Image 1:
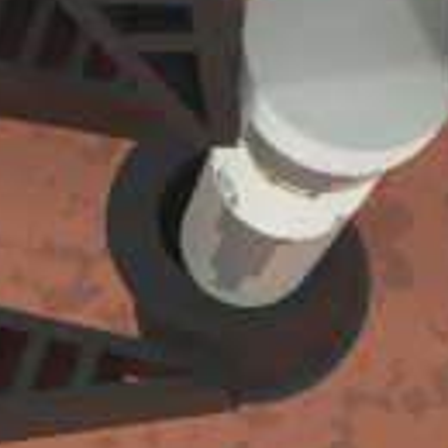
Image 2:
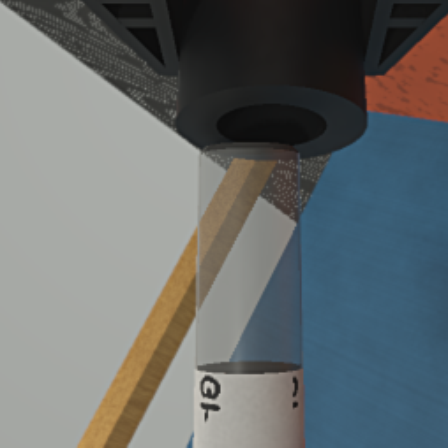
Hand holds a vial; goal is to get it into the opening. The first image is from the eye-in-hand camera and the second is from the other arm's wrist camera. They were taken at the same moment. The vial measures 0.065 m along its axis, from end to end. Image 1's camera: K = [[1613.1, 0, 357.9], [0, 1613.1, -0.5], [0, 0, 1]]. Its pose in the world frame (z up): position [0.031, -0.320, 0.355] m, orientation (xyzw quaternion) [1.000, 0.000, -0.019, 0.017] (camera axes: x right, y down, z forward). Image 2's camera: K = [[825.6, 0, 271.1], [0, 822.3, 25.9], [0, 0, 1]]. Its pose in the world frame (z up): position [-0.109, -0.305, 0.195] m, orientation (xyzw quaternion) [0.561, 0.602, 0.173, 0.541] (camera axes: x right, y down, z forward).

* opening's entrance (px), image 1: (228, 213)
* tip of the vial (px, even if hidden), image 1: (247, 241)
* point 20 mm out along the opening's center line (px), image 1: (208, 154)
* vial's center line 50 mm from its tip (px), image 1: (324, 102)
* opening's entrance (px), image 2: (271, 126)
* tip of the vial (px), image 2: (249, 148)
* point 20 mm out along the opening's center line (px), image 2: (271, 255)
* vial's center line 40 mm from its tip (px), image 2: (249, 424)
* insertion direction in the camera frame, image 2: [0.00, -0.87, 0.50]
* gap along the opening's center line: 2.2 mm
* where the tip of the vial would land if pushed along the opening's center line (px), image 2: (249, 135)
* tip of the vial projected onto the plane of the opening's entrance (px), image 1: (249, 247)
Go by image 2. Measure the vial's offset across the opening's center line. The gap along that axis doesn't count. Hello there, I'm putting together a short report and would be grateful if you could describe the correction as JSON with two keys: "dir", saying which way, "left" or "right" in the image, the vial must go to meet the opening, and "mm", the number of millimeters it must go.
{"dir": "right", "mm": 3.5}
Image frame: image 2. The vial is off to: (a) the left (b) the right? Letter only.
a
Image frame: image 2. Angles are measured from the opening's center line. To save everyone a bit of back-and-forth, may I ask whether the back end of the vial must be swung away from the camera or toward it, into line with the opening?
Toward
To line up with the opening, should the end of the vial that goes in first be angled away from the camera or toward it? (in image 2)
away
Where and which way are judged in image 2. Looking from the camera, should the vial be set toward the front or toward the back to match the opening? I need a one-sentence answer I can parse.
It should be set toward the front.
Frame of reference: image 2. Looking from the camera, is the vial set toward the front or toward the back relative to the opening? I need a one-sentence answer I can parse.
It is set toward the back.
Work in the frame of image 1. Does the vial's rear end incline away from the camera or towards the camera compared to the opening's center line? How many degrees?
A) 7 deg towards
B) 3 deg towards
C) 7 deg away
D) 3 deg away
A
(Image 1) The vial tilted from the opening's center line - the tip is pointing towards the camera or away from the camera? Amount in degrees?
away, 7 deg
